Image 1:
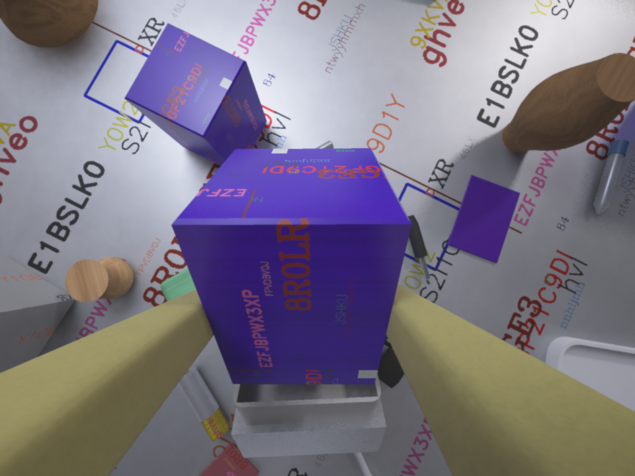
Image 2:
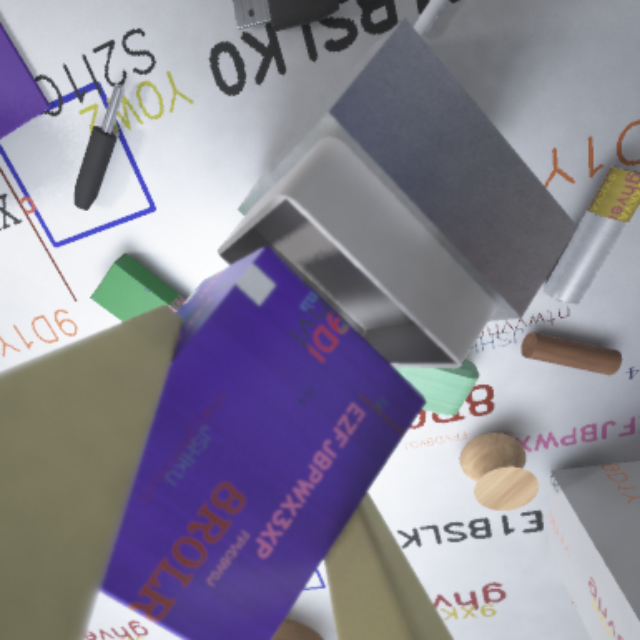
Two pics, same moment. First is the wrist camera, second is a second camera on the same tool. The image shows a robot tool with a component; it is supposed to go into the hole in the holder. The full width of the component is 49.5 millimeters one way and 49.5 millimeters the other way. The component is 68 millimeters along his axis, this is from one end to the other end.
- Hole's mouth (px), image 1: (307, 336)
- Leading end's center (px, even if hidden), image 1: (306, 325)
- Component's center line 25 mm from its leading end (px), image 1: (304, 284)
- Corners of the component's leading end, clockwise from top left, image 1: (260, 285), (355, 285), (371, 383), (236, 382)
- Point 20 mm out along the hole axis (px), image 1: (305, 307)
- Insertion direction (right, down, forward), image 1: [0.02, 0.81, 0.58]
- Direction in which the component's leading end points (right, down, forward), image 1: [0.01, 0.82, 0.58]
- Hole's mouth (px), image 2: (321, 301)
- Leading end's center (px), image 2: (302, 329)
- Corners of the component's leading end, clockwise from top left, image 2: (208, 279), (269, 247), (423, 395), (321, 380)
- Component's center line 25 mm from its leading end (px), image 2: (243, 408)
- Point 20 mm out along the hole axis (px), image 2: (277, 361)
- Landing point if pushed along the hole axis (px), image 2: (323, 301)
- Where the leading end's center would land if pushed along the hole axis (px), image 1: (307, 339)
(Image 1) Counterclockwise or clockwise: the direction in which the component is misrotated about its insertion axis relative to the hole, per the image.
clockwise
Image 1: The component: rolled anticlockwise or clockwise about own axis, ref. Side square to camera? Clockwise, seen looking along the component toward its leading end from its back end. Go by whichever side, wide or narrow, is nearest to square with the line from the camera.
Clockwise
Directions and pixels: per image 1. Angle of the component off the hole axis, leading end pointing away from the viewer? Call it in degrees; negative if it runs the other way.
-0.4
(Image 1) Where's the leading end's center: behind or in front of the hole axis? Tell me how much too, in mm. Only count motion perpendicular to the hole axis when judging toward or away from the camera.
1.2 mm in front
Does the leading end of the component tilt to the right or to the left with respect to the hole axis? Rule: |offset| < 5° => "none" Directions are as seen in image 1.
none
